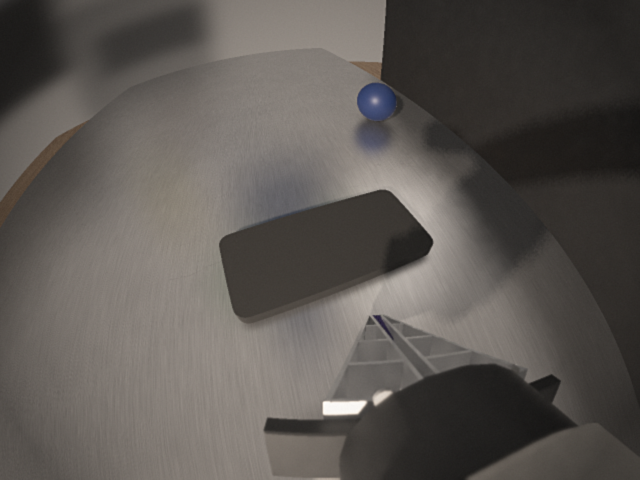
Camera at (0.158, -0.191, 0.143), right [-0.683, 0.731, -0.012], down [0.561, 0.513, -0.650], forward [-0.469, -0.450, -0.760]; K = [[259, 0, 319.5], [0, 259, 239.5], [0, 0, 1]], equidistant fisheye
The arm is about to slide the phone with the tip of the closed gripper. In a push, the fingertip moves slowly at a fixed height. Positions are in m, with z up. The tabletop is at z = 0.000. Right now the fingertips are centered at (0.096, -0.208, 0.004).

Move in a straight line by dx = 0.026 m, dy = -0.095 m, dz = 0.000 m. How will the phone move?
It slides, and turns clockwise by about 30° (seen from above).

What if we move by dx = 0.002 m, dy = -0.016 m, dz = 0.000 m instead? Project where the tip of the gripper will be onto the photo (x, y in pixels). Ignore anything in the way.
(352, 307)
